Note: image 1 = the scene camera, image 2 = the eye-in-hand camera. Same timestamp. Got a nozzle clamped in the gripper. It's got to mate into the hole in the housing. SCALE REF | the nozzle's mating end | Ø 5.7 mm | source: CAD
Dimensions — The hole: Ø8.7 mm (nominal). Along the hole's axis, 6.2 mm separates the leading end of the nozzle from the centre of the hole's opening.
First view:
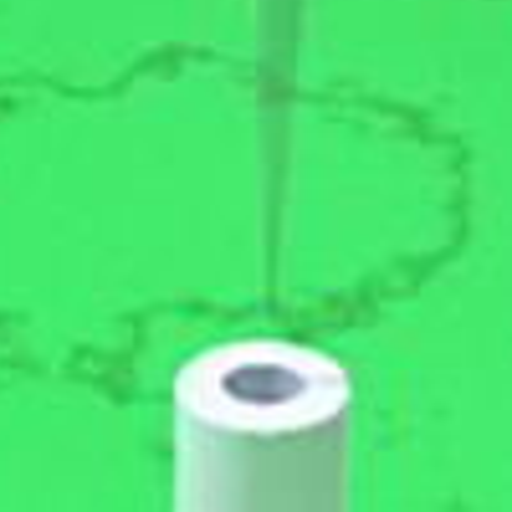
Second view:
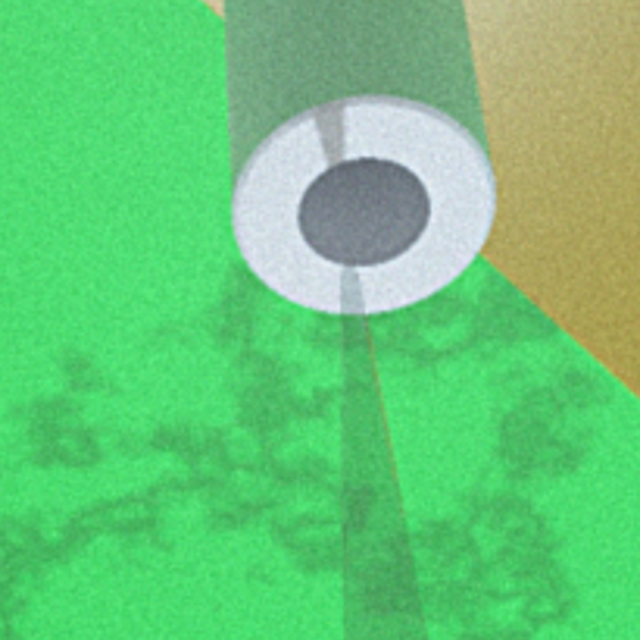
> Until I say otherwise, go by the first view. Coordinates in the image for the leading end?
(268, 323)
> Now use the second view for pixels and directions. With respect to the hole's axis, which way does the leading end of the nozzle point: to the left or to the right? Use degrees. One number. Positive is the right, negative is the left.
0
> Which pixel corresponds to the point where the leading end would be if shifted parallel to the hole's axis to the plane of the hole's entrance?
(343, 213)
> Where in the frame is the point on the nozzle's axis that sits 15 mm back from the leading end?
(365, 434)
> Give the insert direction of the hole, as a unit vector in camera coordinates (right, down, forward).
[0.00, -0.77, 0.64]
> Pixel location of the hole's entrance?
(363, 213)
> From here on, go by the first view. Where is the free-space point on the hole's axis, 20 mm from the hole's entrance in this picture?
(268, 203)
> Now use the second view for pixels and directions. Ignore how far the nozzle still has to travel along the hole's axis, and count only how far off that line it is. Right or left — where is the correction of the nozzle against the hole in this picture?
Right
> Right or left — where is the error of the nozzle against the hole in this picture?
Left
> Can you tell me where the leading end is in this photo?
(349, 273)
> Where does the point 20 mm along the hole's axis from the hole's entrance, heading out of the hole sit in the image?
(385, 421)
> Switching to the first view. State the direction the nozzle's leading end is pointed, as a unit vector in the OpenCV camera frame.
[-0.02, 0.83, 0.55]
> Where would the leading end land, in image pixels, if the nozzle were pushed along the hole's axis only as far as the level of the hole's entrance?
(266, 377)
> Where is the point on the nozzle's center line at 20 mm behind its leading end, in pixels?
(273, 139)
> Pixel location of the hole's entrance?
(263, 384)
